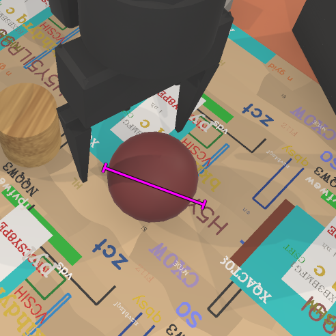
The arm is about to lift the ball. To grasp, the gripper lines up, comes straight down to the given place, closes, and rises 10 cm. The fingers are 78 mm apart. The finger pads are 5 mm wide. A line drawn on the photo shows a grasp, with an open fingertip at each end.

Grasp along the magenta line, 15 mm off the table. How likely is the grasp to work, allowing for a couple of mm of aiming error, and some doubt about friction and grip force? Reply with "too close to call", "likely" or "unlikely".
likely
